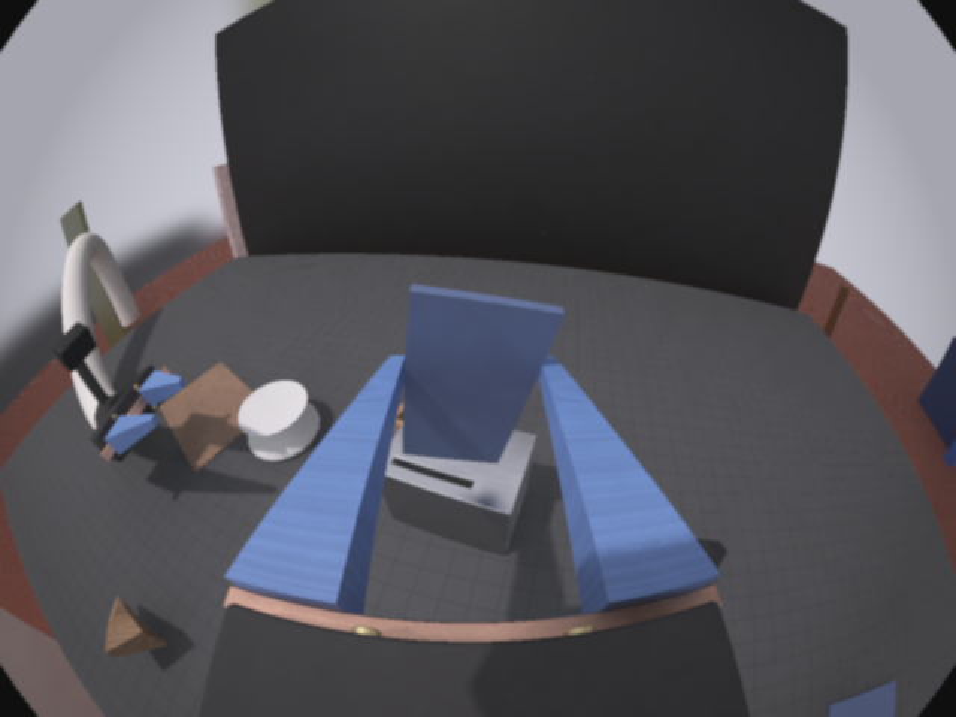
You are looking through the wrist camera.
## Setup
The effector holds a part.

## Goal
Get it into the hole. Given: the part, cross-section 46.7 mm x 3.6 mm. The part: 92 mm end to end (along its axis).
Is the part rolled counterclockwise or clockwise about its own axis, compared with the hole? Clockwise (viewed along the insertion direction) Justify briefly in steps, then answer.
Across its tip, its midline runs from x=402, y=451 to x=497, y=460
Matched to the hole, that would run from x=407, y=437 to x=495, y=474
So it's rolled about 20° counterclockwise
So: Counterclockwise

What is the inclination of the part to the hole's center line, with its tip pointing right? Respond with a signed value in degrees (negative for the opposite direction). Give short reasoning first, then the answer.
Tip at x=450, y=456
50 mm back along its center line: x=466, y=390
If it were straight, that would be at x=442, y=378
The difference has a component of 21.6 px right
At about 2.62 px/mm, that's 21.6 / 2.62 = 8.2 mm
Its tail end leans asin(8.2 / 50) = 9° that way, so its tip points left
So: -9

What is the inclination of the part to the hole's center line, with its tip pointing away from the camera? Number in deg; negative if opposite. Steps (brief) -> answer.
Tip at x=450, y=456
50 mm back along its center line: x=466, y=390
If it were straight, that would be at x=442, y=378
The difference has a component of 13.4 px towards the camera
At about 1.74 px/mm, that's 13.4 / 1.74 = 7.7 mm
Its tail end leans asin(7.7 / 50) = 9° that way, so its tip points away from the camera
So: 9

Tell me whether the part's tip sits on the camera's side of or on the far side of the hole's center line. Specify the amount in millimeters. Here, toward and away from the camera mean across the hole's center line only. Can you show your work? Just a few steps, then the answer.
Tip at x=450, y=456, hole at x=430, y=472
Gap along the axis ≈ 22.3 mm
Pushed straight in, it lands at x=453, y=481
Its miss has a component of 12.3 px towards the camera
Scale that way ≈ 1.52 px/mm
Offset = 12.3 / 1.52 = 8.1 mm
So: 8.1 mm to the camera's side

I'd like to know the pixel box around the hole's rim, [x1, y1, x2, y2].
[390, 456, 474, 488]

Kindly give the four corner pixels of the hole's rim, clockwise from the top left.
x=394, y=456, x=474, y=481, x=470, y=488, x=390, y=462

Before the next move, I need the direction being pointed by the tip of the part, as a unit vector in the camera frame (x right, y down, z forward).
[-0.18, 0.71, 0.69]

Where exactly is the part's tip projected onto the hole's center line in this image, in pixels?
x=425, y=447
